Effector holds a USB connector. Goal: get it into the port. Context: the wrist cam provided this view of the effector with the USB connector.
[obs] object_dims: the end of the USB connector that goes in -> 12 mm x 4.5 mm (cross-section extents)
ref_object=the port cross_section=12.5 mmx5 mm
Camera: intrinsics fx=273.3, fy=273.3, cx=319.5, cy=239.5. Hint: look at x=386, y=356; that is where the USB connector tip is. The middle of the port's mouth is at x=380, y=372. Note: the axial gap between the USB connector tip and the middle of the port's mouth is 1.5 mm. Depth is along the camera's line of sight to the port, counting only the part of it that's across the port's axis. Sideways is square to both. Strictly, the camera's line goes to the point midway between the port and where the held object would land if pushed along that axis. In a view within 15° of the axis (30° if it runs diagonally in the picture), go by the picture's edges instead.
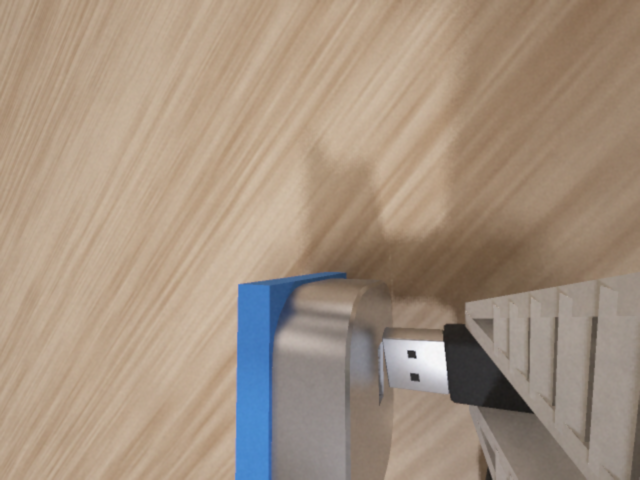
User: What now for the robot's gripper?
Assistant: Swing the USB connector's back end 3° down in the image, pivoting on its tip. Roll it 17° clockwise, as seen from its back end. Shift the USB connector 3.4 mm down in the image and 2.1 mm farther from the camera. Then guide it straight in.
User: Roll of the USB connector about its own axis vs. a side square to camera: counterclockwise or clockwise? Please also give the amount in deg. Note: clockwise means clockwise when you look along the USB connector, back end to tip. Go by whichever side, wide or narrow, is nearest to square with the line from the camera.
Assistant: counterclockwise, 36°
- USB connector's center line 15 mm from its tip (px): x=463, y=363
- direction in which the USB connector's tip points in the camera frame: [-0.91, 0.09, 0.41]
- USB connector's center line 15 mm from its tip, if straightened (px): x=463, y=367
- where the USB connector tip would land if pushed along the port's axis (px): x=379, y=355
